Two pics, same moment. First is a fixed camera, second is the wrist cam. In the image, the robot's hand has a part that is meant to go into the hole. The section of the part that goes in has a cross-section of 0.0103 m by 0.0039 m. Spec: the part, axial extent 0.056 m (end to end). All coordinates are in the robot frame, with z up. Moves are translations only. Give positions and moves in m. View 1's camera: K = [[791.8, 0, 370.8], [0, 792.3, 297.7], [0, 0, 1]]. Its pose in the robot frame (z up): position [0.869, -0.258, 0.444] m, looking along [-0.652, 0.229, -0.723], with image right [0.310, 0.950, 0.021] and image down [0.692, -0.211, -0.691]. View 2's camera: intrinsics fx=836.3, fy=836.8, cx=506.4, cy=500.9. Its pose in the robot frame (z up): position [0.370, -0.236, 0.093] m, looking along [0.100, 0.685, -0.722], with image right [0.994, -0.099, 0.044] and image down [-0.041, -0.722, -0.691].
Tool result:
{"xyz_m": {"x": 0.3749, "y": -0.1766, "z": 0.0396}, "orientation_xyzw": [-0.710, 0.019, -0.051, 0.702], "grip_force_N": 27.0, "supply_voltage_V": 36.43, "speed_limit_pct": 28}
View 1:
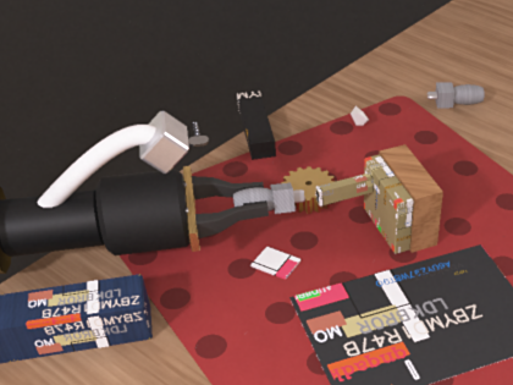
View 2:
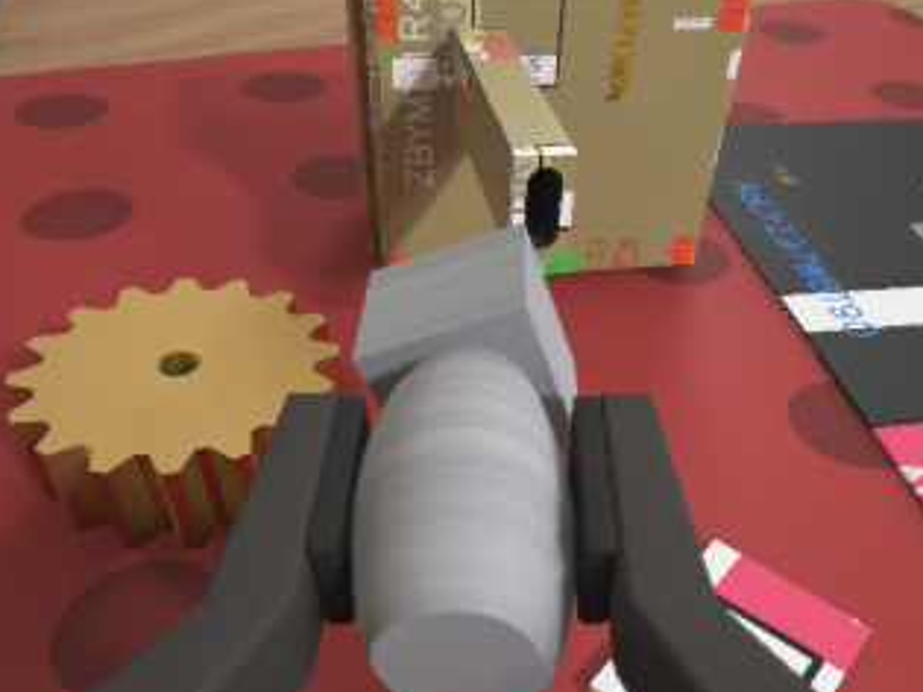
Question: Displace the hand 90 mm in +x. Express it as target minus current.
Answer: {"x": 0.0900, "y": 0.0000, "z": 0.0000}
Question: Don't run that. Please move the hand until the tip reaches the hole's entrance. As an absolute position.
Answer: {"x": 0.3836, "y": -0.1676, "z": 0.0433}
